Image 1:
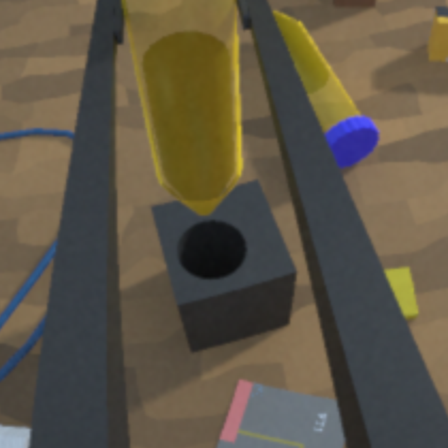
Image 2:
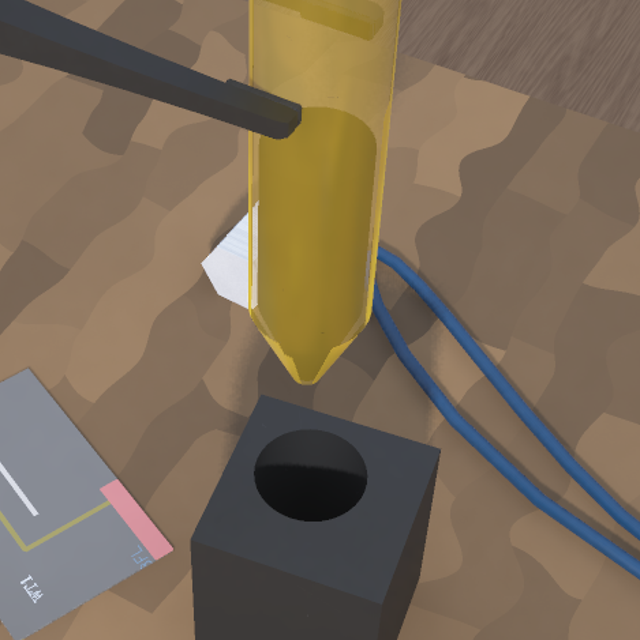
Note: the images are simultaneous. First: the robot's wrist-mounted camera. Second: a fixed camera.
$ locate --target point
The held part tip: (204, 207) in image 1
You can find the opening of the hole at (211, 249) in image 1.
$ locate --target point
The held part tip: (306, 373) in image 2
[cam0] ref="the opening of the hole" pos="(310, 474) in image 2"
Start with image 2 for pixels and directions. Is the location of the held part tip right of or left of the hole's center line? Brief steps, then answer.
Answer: Tip at (306, 373), hole at (310, 474)
Gap along the axis ≈ 38.1 mm
Pushed straight in, it lands at (301, 466)
Its miss has a component of 9.2 px left
Scale that way ≈ 3.89 px/mm
Offset = 9.2 / 3.89 = 2.4 mm
Answer: Left
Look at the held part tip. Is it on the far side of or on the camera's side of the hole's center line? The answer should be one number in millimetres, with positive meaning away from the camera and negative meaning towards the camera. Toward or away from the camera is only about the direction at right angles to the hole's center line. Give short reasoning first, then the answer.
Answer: Image 2: tip at (306, 373), hole at (310, 474)
Image 1: tip at (204, 207), hole at (211, 249)
Let g be the gap along the axis, d the offset away from image 2's camera, and s the offset to the right in image 2
s ≈ -2.4 mm
In image 2 it looks 24.0 mm out along the axis: 0.58 g + 0.81 d = 24.0
In image 1 it looks 15.5 mm out along the axis: 0.48 g - 0.4 d + 0.78 s = 15.5
Solving: g = 38.1 mm, d = 2.3 mm
Answer: 2.3
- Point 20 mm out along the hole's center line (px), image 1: (208, 225)
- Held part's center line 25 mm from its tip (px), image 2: (309, 303)
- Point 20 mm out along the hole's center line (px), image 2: (313, 427)
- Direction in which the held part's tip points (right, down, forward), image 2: [0.03, 0.66, 0.75]
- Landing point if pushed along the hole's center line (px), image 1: (210, 255)
